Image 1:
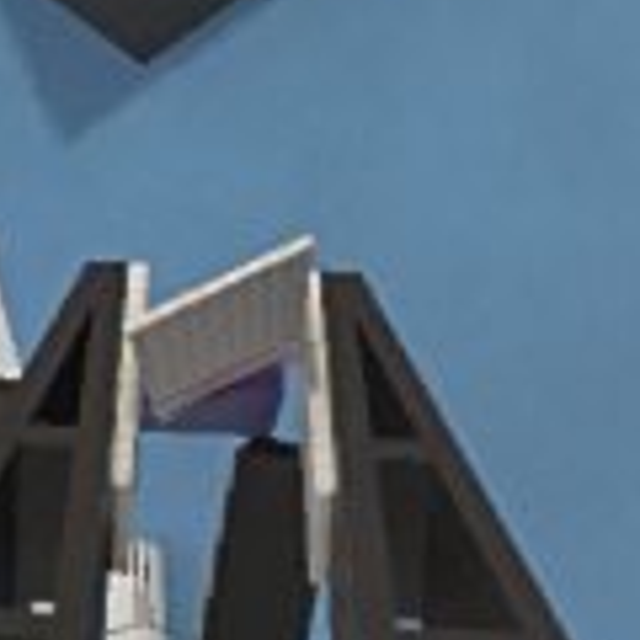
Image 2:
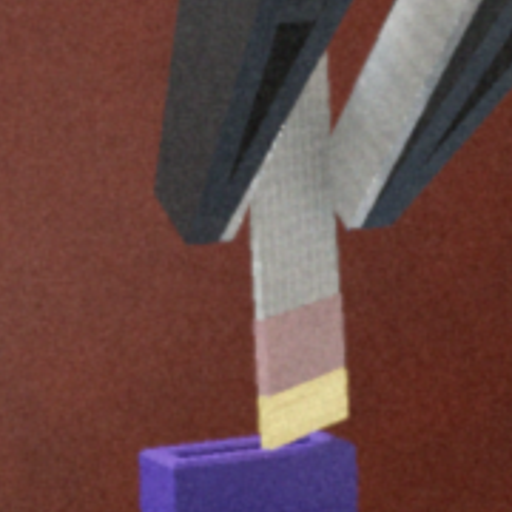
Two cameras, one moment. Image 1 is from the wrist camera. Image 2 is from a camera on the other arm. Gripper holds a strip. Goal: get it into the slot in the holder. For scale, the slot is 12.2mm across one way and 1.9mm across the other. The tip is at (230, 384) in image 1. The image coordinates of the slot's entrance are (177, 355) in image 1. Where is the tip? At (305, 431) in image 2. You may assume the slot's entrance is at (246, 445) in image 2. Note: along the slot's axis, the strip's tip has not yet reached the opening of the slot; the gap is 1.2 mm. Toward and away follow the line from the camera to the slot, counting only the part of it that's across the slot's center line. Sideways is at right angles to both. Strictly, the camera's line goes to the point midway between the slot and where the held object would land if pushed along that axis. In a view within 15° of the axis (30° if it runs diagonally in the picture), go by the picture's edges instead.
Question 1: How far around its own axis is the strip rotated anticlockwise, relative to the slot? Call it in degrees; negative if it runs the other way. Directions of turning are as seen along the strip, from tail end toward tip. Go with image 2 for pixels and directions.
27.5
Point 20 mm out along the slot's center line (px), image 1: (177, 308)
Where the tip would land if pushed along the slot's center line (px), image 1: (229, 386)
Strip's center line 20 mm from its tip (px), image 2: (291, 177)

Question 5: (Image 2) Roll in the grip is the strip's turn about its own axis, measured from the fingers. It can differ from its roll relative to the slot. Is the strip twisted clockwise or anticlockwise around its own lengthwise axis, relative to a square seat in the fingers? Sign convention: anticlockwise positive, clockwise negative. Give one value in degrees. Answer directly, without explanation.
27.5
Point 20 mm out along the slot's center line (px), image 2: (240, 194)

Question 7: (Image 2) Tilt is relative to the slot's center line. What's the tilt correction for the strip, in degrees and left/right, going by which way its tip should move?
1.9° left

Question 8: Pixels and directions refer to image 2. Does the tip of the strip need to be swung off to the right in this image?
No.
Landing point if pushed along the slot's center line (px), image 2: (305, 445)

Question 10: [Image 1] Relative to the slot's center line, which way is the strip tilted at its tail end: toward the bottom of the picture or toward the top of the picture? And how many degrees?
0.0°
